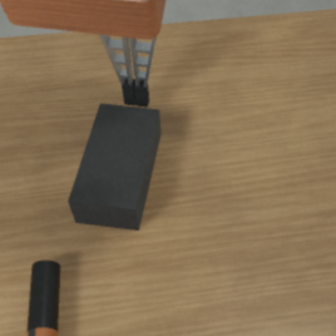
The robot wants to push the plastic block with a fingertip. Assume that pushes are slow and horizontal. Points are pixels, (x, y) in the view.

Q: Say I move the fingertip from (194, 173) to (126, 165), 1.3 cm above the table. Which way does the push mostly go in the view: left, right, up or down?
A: left

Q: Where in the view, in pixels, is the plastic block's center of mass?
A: (118, 164)

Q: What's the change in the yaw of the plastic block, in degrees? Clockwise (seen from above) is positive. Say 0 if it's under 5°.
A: 0
